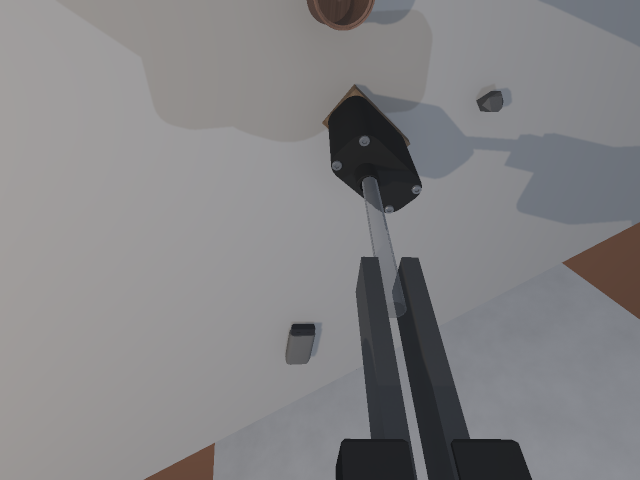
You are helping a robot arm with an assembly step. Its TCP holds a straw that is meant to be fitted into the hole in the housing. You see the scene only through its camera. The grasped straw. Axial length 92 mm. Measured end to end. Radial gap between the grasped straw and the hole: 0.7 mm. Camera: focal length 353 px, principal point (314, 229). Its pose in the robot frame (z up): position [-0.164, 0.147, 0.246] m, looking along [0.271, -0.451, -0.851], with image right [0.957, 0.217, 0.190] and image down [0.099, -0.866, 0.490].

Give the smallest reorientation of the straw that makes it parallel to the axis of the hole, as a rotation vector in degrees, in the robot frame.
[5, 3, 2]
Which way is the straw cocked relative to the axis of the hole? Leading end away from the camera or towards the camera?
away
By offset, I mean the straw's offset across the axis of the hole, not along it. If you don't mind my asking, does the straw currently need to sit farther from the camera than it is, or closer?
farther
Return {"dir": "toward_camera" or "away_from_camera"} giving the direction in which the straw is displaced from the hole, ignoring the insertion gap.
{"dir": "toward_camera"}
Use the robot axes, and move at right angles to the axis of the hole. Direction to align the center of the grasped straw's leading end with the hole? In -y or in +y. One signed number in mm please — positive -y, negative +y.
2
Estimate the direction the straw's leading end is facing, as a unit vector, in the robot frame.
[0.20, 0.14, -0.97]
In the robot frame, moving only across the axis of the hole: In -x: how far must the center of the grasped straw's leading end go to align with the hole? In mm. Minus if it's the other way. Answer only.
0
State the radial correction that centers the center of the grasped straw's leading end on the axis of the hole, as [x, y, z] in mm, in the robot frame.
[0.4, -2.3, -0.5]
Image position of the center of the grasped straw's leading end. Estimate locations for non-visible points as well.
(369, 183)
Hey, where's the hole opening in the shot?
(368, 185)
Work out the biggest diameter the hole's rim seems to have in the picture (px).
18 px
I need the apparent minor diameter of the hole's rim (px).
14 px
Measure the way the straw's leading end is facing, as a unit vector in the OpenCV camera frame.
[0.03, -0.58, 0.81]
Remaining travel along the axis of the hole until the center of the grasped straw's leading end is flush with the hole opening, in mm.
1 mm
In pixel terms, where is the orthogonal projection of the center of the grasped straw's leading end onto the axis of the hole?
(368, 186)
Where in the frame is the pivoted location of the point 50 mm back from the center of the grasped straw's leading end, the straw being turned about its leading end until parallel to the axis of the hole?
(382, 246)
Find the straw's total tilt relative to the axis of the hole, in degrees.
6.6°
